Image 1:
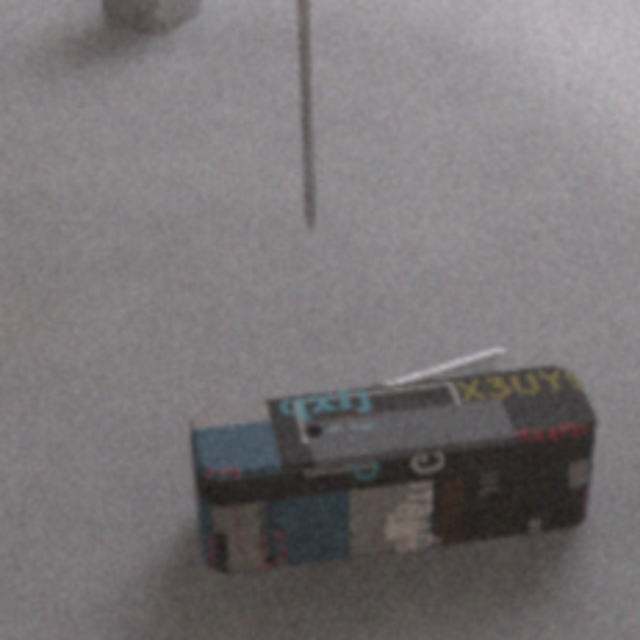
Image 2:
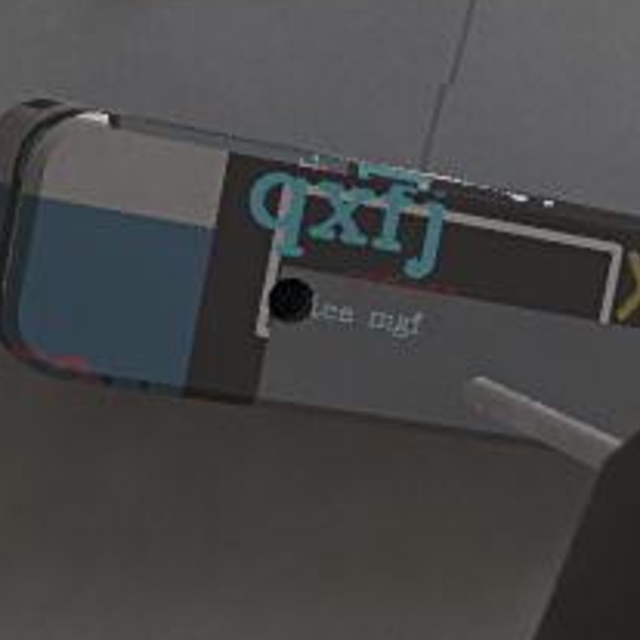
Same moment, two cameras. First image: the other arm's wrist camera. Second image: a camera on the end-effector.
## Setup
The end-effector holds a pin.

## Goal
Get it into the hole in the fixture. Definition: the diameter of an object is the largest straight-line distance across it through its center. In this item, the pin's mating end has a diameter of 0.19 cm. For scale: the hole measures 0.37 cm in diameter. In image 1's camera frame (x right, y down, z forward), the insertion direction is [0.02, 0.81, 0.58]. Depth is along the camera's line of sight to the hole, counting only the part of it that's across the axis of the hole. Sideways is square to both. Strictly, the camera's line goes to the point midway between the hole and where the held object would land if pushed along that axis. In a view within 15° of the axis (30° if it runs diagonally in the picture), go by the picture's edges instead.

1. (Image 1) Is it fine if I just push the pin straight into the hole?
Yes. It's lined up and straight, so slide it straight in.
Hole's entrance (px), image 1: (314, 431)
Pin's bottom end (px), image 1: (311, 231)
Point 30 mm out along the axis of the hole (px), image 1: (309, 286)
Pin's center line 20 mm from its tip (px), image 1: (307, 118)
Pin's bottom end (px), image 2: (463, 385)
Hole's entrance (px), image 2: (290, 301)
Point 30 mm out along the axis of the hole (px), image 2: (407, 354)
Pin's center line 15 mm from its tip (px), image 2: (546, 424)
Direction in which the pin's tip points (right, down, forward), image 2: [-0.45, -0.15, 0.88]
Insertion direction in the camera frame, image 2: [-0.46, -0.14, 0.88]
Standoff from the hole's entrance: 41 mm
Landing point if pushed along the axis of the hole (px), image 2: (296, 306)
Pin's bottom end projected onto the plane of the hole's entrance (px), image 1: (317, 432)
